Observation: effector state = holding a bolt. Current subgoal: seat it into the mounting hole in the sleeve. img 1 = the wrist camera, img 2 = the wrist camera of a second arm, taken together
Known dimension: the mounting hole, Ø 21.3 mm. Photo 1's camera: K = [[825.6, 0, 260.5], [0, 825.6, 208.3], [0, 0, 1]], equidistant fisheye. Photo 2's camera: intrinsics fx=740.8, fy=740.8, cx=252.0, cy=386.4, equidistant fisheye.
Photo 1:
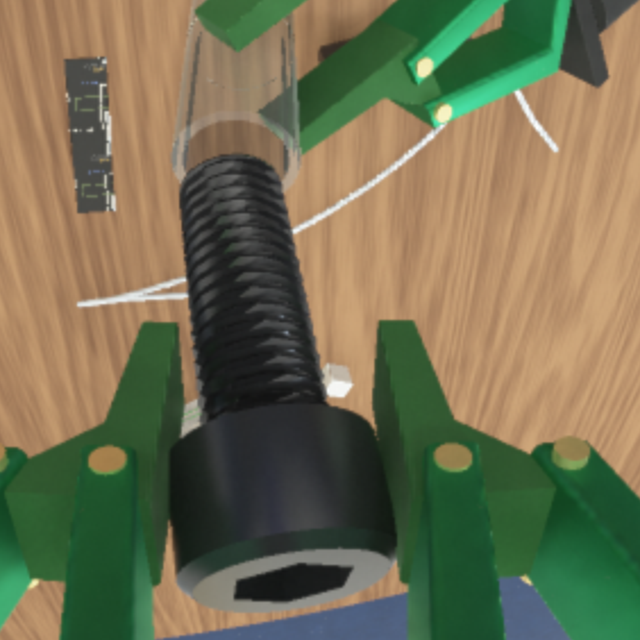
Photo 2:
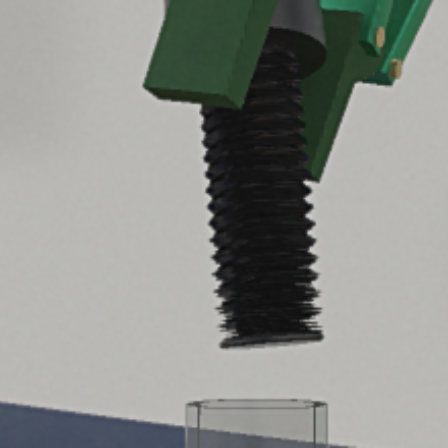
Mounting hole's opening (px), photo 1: (235, 161)
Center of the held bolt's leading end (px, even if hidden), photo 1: (229, 189)
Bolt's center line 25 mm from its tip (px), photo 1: (246, 295)
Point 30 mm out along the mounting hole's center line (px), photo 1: (231, 277)
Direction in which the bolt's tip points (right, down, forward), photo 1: [-0.13, -0.72, 0.68]
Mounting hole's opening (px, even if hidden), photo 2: (256, 404)
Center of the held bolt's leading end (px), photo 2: (272, 345)
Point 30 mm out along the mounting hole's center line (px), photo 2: (256, 244)
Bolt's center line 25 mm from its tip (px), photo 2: (260, 210)
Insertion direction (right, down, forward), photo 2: [0.00, 1.00, -0.10]
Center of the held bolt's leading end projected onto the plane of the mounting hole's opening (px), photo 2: (272, 404)
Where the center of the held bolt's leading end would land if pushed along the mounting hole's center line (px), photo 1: (231, 151)

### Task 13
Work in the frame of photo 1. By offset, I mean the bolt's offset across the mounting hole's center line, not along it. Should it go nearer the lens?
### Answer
No

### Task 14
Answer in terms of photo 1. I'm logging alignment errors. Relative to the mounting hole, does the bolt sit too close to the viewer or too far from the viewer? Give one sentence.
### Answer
It sits too close to the viewer.

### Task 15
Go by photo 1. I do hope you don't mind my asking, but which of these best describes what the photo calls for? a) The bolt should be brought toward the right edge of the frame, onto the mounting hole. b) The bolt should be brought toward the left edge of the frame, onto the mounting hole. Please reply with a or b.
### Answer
a

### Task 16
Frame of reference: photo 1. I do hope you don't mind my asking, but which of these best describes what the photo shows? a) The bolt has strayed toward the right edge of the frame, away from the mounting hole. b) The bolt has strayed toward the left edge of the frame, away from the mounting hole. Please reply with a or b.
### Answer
b

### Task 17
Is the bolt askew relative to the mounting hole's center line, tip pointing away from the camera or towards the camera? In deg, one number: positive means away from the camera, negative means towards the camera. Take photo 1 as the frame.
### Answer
-1

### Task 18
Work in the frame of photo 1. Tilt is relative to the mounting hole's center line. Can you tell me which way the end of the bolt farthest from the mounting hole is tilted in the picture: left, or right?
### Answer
Right

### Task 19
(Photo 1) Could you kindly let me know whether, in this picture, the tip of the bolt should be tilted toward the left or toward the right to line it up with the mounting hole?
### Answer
The tip should be tilted toward the right.

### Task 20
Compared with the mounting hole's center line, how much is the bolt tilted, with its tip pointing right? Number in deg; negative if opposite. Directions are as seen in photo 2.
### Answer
5

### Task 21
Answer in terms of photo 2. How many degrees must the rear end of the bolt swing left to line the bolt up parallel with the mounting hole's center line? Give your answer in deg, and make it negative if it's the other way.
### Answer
-5
